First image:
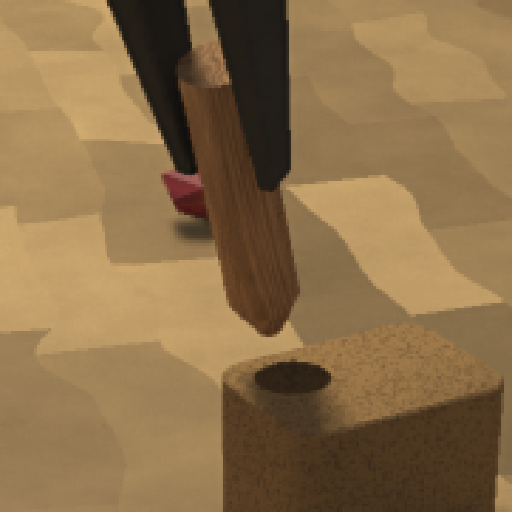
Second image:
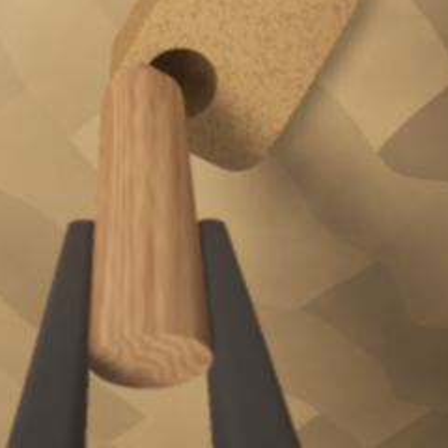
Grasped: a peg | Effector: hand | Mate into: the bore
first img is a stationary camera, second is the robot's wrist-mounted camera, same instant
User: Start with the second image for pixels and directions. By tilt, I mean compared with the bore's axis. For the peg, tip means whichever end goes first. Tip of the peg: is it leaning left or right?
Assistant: Right.

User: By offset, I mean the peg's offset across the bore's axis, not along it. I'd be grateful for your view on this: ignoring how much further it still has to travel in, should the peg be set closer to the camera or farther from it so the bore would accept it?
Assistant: farther

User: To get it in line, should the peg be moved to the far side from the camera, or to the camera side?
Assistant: To the far side from the camera, 7.6 mm.

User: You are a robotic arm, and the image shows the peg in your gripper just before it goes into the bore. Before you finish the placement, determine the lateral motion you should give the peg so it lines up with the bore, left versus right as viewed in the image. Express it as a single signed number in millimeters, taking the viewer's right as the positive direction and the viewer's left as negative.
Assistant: +8.9 mm

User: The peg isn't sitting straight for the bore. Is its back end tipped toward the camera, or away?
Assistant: Away

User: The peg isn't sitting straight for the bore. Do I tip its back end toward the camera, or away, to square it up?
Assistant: Toward
